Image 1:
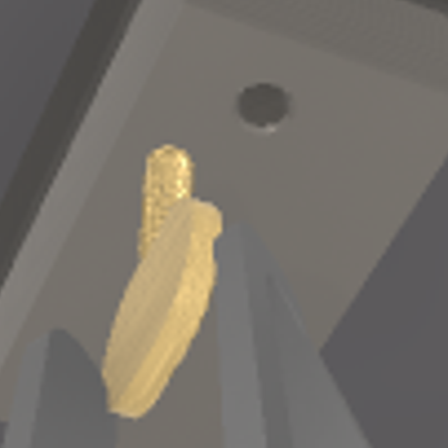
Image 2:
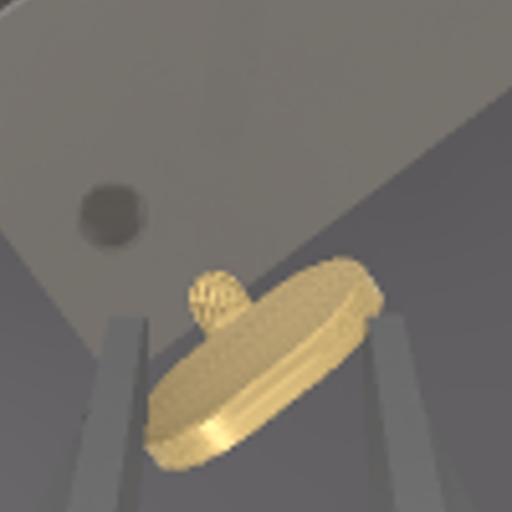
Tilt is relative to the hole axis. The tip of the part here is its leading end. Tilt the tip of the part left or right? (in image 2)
Right
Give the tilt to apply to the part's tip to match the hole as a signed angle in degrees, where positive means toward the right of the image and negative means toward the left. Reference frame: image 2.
+3°
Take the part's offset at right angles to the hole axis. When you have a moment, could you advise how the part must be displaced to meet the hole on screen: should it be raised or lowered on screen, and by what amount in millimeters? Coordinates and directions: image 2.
Raised, 6 mm
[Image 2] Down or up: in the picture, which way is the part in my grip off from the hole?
down
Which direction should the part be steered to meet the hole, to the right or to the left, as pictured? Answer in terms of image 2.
It should be steered to the left.
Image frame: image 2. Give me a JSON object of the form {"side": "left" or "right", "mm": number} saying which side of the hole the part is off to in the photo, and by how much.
{"side": "right", "mm": 9}
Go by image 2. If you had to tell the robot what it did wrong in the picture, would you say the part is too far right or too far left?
I'd say it's too far right.
